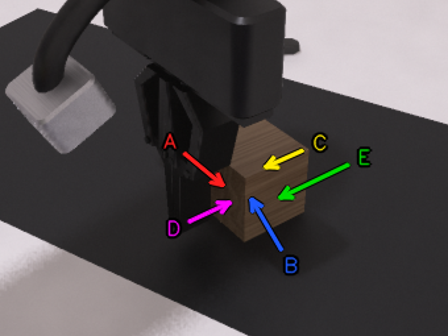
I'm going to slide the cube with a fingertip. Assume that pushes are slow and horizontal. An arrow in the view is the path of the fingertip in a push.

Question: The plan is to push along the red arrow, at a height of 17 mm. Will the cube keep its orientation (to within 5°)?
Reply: No
